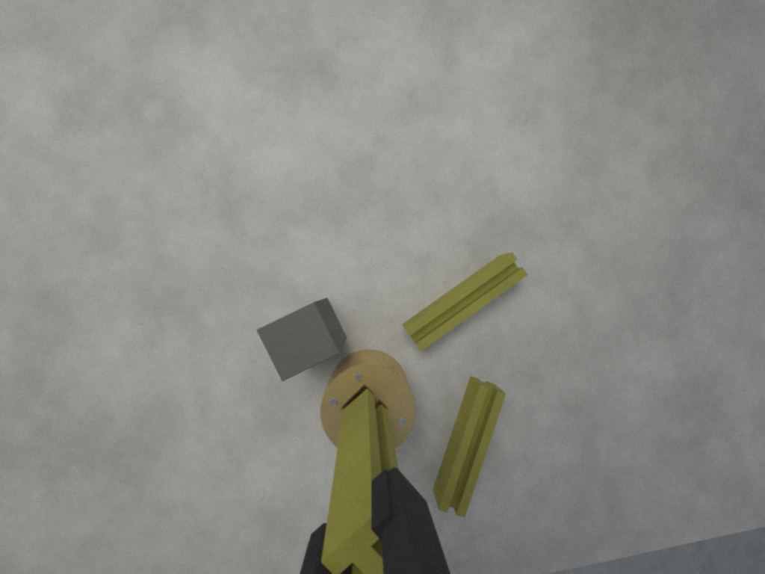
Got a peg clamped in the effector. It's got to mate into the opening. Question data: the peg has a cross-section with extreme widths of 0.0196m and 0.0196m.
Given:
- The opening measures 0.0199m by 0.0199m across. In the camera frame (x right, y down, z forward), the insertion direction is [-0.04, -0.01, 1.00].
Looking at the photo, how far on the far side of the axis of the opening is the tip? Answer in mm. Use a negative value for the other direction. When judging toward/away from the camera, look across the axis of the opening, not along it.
0.1

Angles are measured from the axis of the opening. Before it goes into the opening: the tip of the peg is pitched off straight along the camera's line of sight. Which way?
Toward the lens

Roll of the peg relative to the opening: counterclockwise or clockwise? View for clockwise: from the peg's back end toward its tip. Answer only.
clockwise

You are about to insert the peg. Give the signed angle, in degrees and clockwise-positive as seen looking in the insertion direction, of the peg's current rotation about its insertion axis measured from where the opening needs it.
+3.4°

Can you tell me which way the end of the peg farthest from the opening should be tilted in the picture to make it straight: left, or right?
Left

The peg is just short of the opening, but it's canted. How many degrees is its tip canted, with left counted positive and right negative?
+1.9°
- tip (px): (365, 410)
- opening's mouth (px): (364, 408)
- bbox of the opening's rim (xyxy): [342, 388, 386, 428]
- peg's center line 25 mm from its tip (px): (366, 433)
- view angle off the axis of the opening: 23.9°
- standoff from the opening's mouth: 2.8 mm
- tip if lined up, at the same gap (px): (364, 410)
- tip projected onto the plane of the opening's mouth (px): (365, 408)
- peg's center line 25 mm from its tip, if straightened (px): (364, 432)
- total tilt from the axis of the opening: 2.5°
